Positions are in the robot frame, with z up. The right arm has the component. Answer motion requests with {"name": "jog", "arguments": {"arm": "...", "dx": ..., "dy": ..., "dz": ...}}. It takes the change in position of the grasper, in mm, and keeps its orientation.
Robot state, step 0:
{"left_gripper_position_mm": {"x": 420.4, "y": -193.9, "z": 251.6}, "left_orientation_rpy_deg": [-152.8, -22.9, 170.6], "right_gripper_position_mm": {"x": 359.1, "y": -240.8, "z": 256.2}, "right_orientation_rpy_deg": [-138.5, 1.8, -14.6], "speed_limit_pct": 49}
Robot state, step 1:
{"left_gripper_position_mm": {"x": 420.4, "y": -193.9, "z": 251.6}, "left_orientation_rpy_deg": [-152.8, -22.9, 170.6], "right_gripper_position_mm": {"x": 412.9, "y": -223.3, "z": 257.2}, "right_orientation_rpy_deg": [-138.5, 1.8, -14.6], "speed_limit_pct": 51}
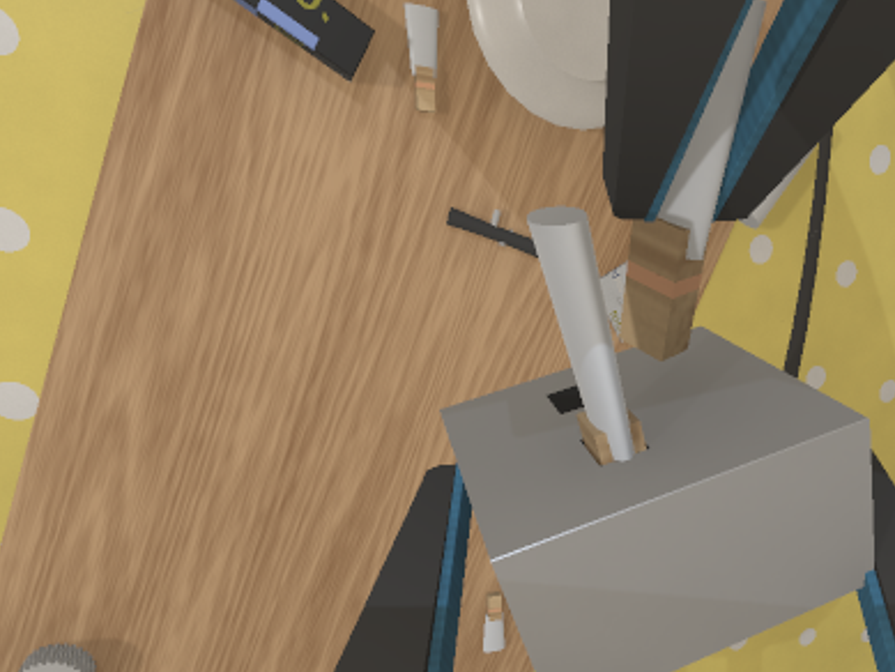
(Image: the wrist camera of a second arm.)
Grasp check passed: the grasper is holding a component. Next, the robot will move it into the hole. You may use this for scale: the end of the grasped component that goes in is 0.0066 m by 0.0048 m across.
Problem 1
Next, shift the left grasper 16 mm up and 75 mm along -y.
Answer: {"name": "jog", "arguments": {"arm": "left", "dx": 0.0, "dy": -75.0, "dz": 16.0}}
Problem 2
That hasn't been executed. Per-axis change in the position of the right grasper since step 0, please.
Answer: {"x": 53.8, "y": 17.5, "z": 1.0}
